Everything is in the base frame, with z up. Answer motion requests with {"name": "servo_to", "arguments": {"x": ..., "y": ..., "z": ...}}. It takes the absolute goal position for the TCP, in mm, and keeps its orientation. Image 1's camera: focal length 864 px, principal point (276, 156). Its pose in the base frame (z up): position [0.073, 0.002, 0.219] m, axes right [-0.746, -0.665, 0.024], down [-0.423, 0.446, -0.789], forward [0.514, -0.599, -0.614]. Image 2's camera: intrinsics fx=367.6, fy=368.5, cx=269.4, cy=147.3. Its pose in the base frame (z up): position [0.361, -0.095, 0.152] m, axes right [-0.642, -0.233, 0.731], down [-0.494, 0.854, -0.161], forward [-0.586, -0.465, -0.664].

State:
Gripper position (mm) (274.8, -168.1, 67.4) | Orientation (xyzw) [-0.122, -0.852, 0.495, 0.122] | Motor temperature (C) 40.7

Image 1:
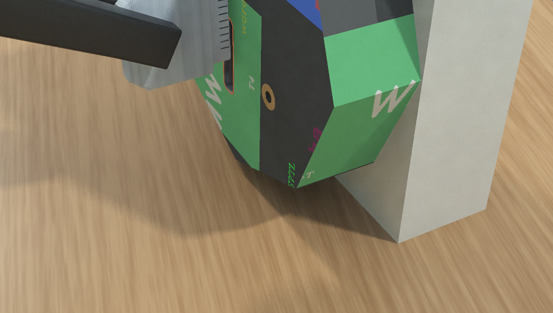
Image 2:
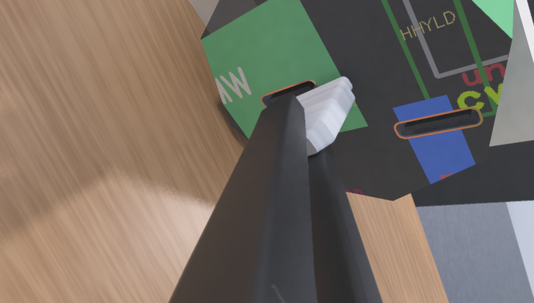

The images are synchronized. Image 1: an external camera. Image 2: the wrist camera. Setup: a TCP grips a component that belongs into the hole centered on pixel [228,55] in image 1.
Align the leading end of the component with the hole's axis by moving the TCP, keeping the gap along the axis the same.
{"name": "servo_to", "arguments": {"x": 277.5, "y": -169.1, "z": 50.2}}
